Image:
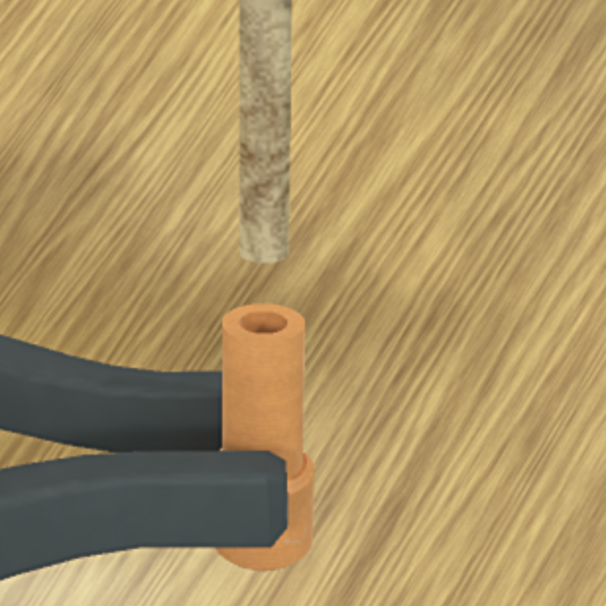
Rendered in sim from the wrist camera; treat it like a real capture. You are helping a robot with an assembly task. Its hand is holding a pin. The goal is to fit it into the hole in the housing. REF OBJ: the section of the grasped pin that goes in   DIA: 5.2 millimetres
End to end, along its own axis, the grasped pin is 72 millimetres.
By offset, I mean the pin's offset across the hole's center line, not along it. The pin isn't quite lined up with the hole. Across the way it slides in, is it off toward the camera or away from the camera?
toward

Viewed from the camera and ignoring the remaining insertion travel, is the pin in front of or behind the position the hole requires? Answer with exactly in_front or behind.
in_front
